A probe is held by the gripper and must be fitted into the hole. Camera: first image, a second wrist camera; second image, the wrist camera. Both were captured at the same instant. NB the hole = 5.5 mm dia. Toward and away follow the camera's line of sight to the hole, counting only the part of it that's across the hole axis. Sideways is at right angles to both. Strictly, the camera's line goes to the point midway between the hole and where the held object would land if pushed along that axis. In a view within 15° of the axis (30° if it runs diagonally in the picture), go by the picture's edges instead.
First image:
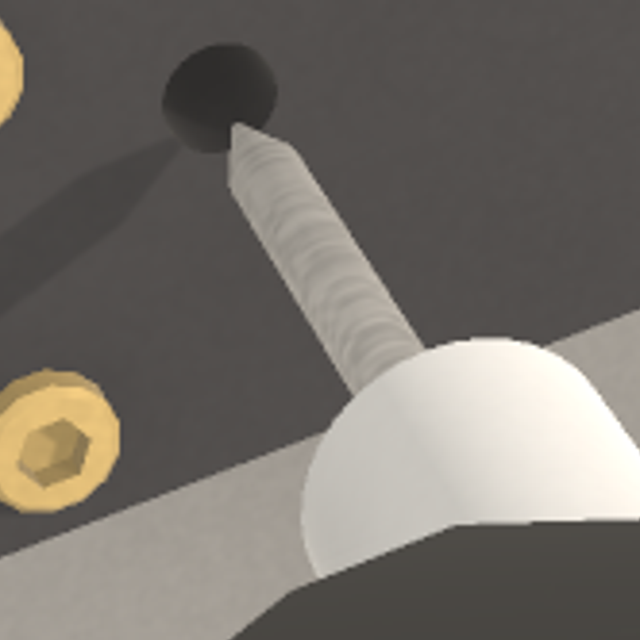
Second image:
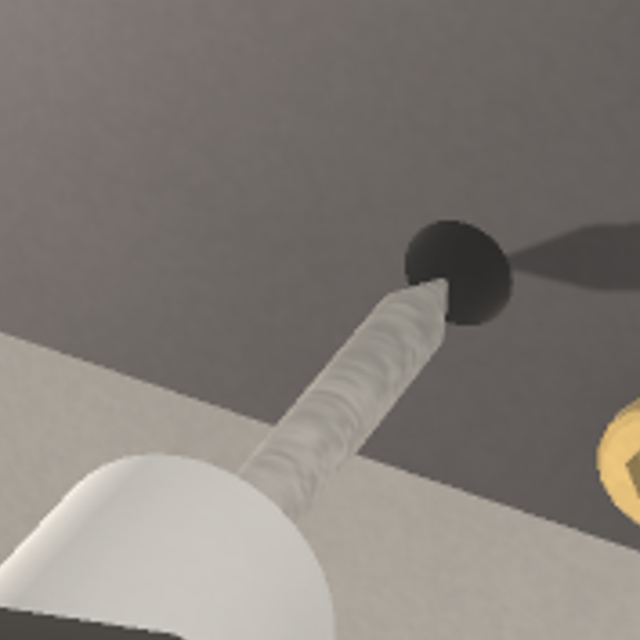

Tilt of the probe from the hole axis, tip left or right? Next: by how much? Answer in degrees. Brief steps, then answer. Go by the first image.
Tip at (236, 127)
30 mm back along its center line: (441, 455)
If it were straight, that would be at (467, 438)
The difference has a component of 27.1 px left
At about 25.42 px/mm, that's 27.1 / 25.42 = 1.1 mm
Its back end leans asin(1.1 / 30) = 2° that way, so its tip points right
Final answer: 2° right
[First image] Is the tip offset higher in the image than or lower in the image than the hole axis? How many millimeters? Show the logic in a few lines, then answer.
Tip at (236, 127), hole at (220, 98)
Gap along the axis ≈ 2.4 mm
Pushed straight in, it lands at (221, 107)
Its miss has a component of 9.6 px down in the image
Scale that way ≈ 19.78 px/mm
Offset = 9.6 / 19.78 = 0.5 mm
Final answer: 0.5 mm lower
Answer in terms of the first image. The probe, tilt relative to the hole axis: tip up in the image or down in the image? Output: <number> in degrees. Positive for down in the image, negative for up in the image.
-1
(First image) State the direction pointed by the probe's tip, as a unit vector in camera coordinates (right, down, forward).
[-0.38, -0.29, 0.88]
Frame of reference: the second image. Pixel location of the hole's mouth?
(458, 273)
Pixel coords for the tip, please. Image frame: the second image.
(442, 283)
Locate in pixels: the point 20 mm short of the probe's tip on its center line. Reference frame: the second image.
(296, 463)
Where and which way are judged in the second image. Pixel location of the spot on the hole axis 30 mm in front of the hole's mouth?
(204, 552)
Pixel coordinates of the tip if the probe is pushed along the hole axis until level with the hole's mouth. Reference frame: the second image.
(460, 264)
